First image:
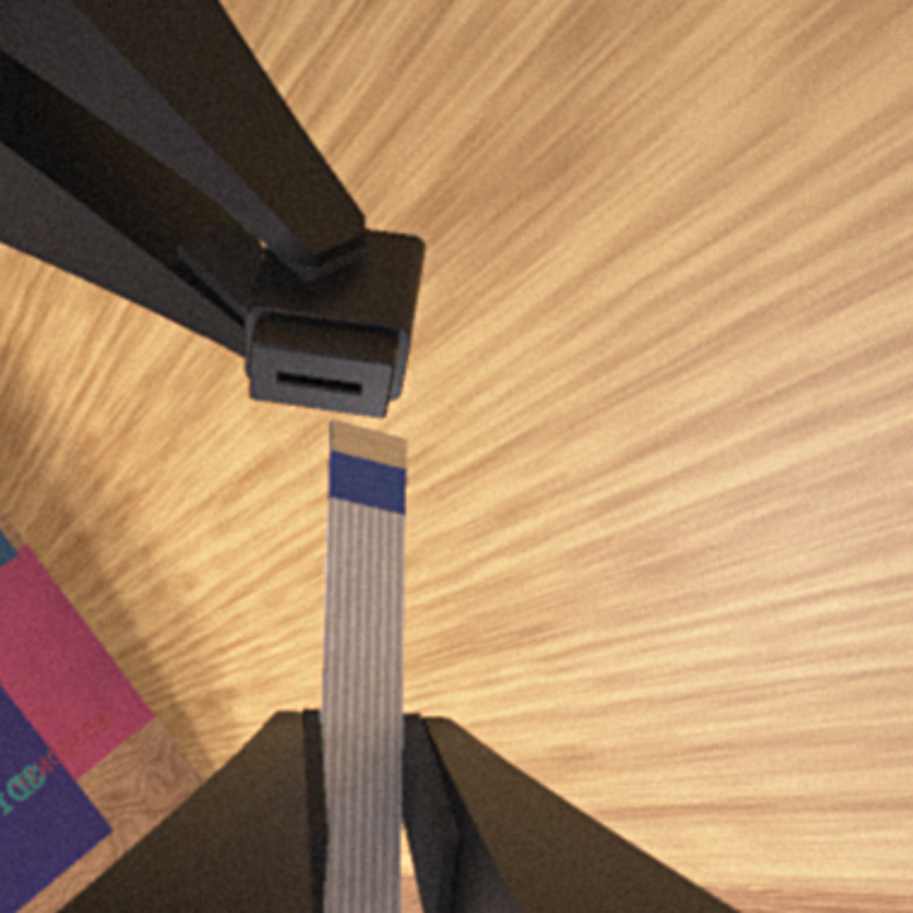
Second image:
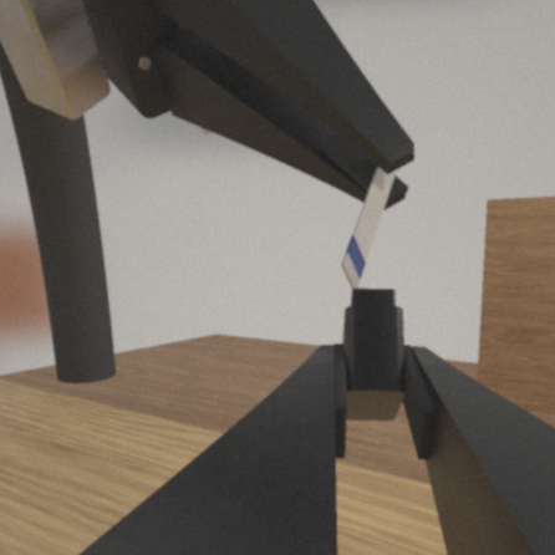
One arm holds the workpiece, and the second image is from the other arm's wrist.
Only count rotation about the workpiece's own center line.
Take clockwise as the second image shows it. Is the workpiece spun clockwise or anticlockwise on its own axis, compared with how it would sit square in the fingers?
Anticlockwise
